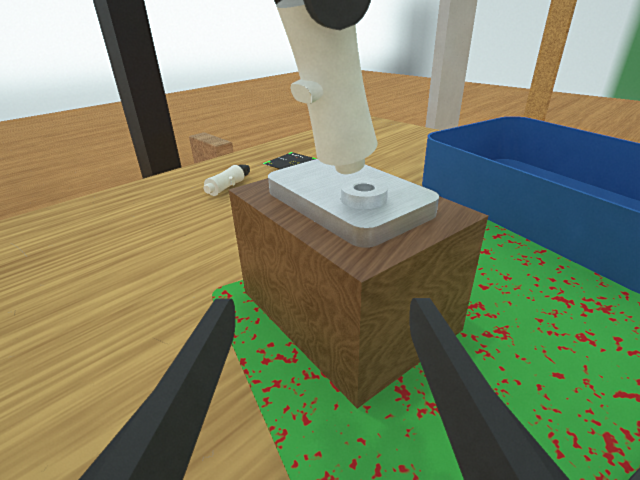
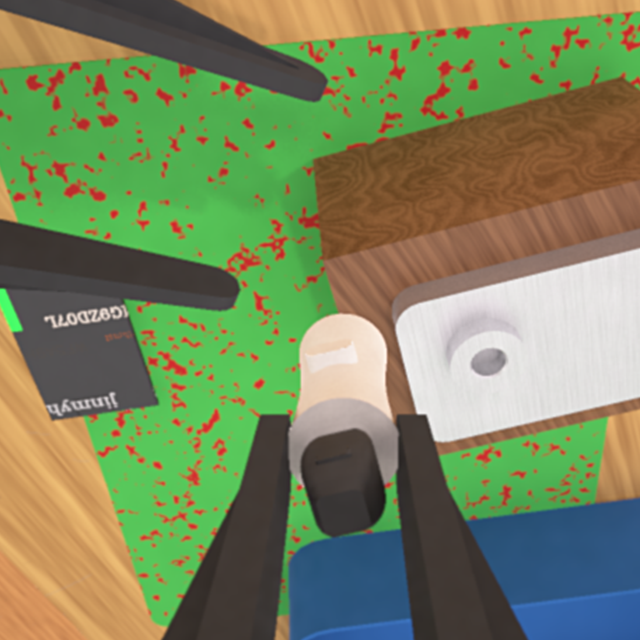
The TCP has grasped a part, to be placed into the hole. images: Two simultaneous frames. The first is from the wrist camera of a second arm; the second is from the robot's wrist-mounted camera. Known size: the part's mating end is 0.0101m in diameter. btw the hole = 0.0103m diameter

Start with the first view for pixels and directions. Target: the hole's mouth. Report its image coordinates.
(364, 186)

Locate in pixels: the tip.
(350, 166)

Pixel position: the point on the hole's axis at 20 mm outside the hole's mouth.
(365, 146)

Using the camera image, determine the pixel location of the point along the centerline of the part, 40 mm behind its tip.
(323, 37)

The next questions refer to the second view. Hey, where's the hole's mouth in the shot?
(489, 363)

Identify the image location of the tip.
(343, 344)

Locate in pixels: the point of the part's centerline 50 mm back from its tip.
(343, 450)

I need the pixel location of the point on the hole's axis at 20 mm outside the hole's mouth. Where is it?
(506, 407)

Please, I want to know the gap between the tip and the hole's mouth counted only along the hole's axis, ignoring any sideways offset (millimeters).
31.2 mm

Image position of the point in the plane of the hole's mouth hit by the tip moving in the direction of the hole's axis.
(334, 277)

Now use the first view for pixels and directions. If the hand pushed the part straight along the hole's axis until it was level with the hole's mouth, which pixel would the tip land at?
(349, 245)

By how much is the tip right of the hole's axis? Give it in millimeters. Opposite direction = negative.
-5.7

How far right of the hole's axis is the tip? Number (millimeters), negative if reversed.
-5.7

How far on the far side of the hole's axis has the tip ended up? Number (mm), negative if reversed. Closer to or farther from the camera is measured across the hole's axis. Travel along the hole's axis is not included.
-54.9

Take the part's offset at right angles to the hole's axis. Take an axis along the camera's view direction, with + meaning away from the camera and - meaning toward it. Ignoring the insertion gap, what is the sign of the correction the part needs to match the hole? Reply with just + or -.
+

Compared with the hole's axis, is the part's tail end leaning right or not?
no

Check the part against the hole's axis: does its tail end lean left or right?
left

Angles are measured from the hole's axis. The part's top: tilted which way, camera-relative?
Toward the camera.
